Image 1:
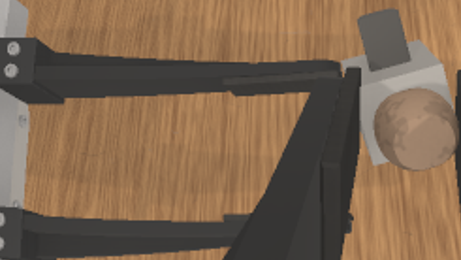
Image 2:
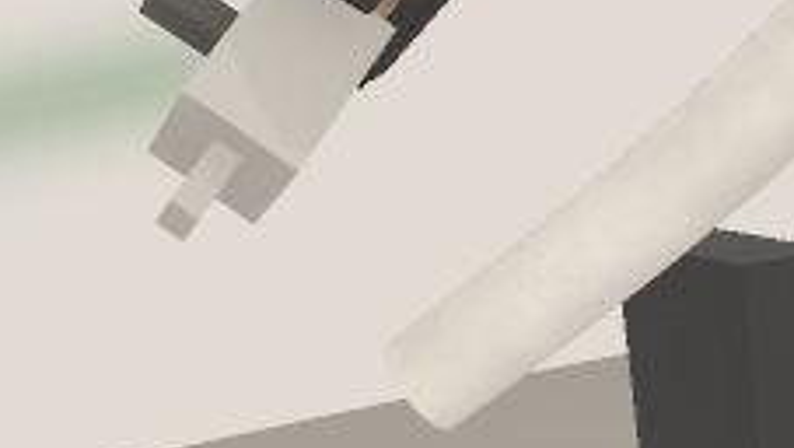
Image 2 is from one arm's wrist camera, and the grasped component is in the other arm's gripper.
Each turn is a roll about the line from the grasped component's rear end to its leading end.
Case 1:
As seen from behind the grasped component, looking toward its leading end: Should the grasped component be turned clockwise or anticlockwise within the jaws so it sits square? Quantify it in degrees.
clockwise, 15.6°
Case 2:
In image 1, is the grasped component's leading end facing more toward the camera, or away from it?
away
